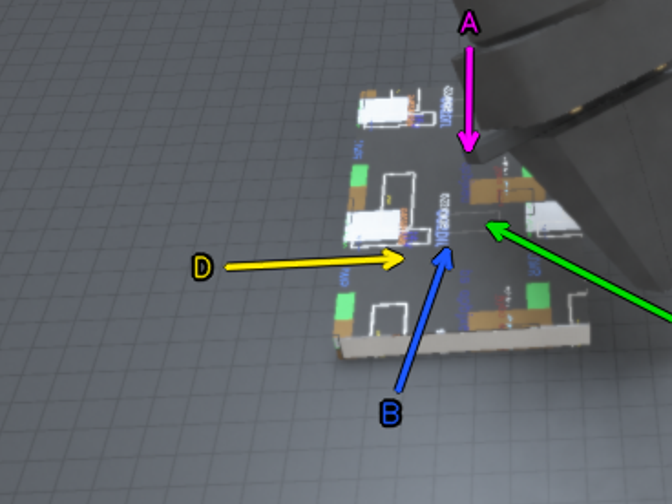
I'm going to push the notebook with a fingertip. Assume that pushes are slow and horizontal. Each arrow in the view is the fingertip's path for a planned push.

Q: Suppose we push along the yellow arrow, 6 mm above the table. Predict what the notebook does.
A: It slides, and turns counterclockwise by about 15° (seen from above).
